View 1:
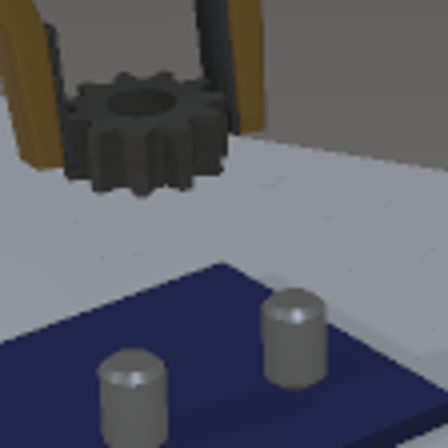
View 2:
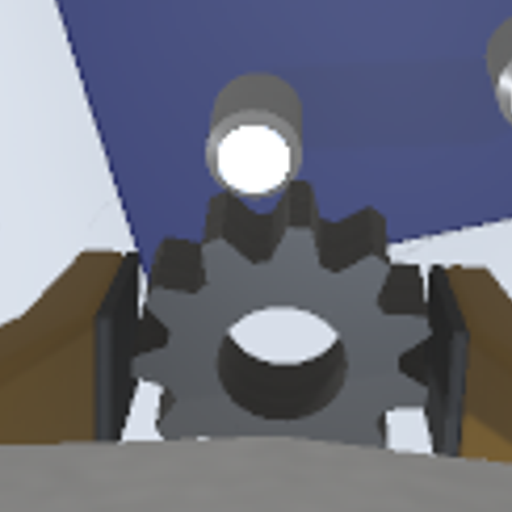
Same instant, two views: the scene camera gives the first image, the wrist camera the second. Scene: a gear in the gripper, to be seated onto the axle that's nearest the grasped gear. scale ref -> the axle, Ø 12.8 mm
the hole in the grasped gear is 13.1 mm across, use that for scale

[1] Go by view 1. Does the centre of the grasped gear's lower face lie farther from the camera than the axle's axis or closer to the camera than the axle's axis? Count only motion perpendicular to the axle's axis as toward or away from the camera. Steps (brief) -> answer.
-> View 1: leading end at (144, 162), axle at (131, 361)
View 2: leading end at (284, 310), axle at (253, 159)
Let g be the gap along the axis, d the offset away from view 1's camera, and s the offset to the right in view 1
s ≈ 4.7 mm
In view 1 it looks 35.9 mm out along the axis: 0.87 g + 0.48 d = 35.9
In view 2 it looks 15.7 mm out along the axis: 0.39 g - 0.9 d + 0.21 s = 15.7
Solving: g = 40.6 mm, d = 1.2 mm
Final answer: Farther
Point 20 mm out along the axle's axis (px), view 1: (125, 267)
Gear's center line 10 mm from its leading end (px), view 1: (141, 110)
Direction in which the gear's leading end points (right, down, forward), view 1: [0.04, 0.83, 0.55]
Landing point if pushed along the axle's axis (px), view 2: (290, 162)
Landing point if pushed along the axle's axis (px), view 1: (155, 356)
